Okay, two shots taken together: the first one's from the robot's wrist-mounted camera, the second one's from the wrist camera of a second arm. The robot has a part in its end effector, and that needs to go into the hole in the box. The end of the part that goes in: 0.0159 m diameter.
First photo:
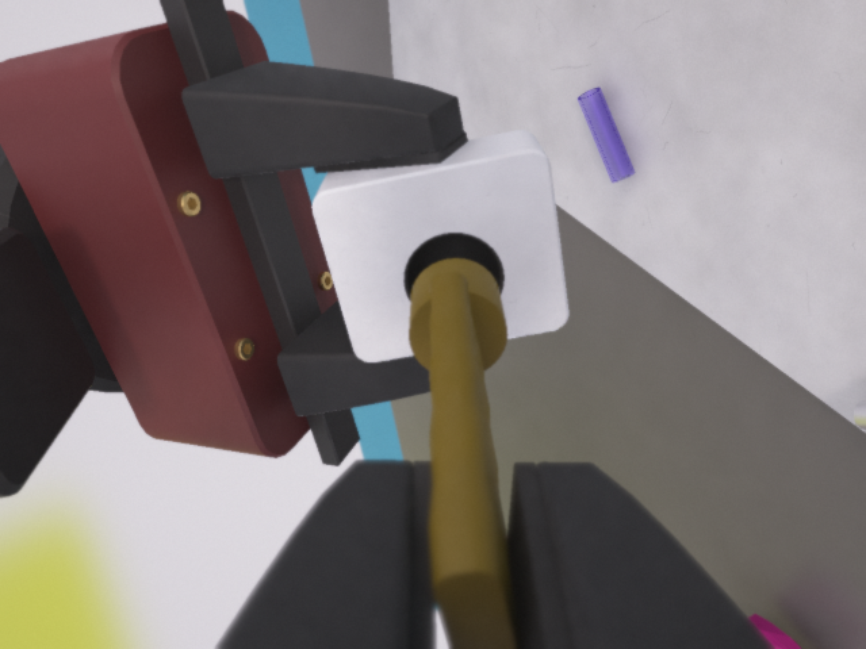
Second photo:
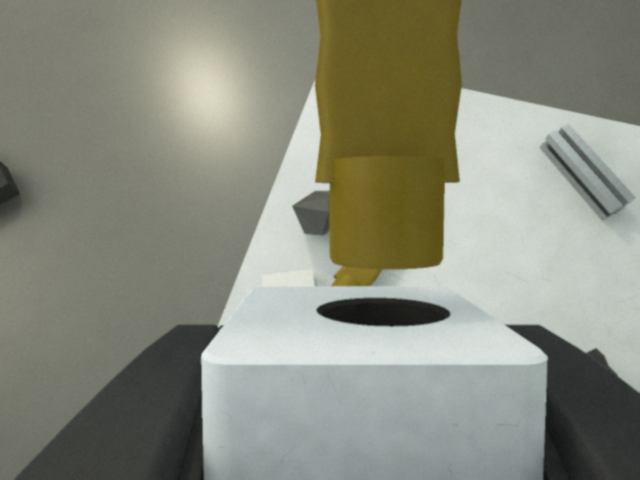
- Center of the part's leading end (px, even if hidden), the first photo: [455, 298]
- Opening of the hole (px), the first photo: [454, 280]
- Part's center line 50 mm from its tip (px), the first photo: [469, 487]
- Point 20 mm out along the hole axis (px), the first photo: [457, 330]
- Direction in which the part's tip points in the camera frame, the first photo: [0.00, -0.47, 0.88]
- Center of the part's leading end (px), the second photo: [385, 262]
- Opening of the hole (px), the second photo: [382, 310]
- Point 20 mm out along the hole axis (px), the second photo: [383, 168]
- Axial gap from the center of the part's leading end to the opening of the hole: 6.9 mm
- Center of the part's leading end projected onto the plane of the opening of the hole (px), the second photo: [385, 310]
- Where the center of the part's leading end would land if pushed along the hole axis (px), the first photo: [454, 282]
